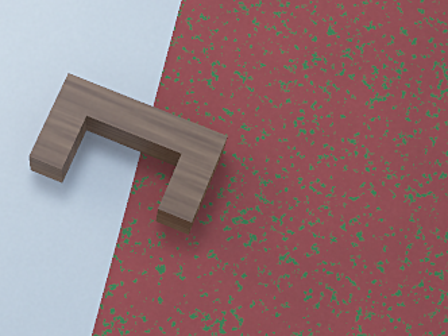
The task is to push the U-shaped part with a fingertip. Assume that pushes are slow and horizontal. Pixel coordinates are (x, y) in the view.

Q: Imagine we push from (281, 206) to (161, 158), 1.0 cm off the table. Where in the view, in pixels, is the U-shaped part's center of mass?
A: (132, 144)

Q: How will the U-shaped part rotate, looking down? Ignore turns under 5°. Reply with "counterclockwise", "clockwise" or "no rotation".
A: no rotation
